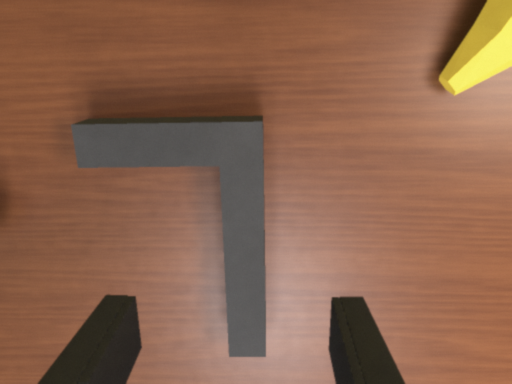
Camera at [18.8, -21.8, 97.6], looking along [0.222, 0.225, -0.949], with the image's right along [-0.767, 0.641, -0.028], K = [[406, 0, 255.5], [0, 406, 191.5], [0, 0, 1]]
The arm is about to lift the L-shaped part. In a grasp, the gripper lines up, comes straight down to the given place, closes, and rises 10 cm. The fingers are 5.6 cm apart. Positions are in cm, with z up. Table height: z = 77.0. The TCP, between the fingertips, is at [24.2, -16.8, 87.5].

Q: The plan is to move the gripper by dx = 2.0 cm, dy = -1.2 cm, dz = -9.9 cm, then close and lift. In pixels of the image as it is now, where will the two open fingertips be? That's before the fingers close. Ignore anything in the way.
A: [152, 211] and [258, 211]

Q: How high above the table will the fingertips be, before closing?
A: 0.6 cm

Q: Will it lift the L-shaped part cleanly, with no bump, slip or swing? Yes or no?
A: No

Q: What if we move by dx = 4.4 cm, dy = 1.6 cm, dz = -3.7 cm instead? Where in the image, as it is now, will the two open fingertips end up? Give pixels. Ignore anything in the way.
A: [118, 347] and [253, 349]

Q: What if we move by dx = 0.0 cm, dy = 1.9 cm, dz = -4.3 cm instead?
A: [203, 287] and [342, 288]
